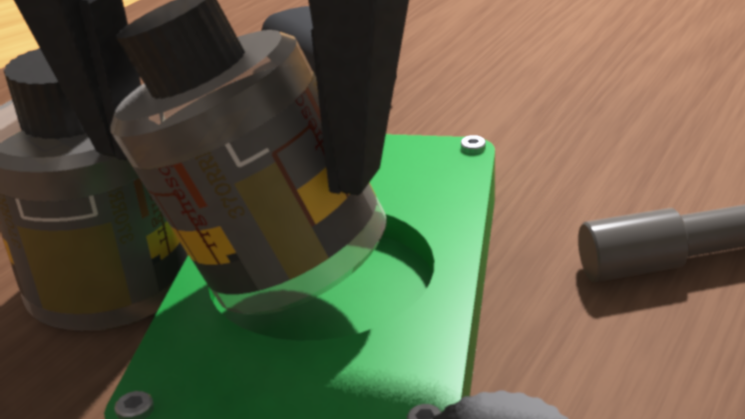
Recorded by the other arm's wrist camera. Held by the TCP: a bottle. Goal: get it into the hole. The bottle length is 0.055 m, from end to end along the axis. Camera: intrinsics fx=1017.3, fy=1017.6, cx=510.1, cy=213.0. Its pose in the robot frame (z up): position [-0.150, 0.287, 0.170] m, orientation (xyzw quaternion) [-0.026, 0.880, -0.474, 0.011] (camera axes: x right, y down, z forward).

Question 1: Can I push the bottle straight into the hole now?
No. Tilt the bottle's top 19.9 deg right and 9.3 deg closer to the camera, pivoting on its bottom. Move the bottle 6.0 mm farther from the camera. Then slide it straight in.
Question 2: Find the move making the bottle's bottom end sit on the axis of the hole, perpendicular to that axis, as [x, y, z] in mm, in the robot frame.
[-1.4, -6.7, 0.0]
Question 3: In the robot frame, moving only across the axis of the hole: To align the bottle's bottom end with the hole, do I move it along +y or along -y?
-y
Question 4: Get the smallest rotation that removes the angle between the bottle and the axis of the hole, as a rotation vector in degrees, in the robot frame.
[-3, -22, 0]
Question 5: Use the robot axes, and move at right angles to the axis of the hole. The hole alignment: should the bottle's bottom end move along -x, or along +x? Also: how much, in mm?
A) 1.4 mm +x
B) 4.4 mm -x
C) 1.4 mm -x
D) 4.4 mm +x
C
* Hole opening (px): (323, 267)
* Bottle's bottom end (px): (306, 261)
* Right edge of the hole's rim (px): (433, 253)
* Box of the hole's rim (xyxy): [208, 206, 434, 340]
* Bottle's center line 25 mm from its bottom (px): (246, 156)
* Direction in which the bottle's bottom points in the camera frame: [0.36, 0.82, 0.45]
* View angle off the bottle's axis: 65.8 deg
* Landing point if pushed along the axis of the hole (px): (309, 286)
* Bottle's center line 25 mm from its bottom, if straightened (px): (292, 153)
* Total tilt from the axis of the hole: 21.9 deg
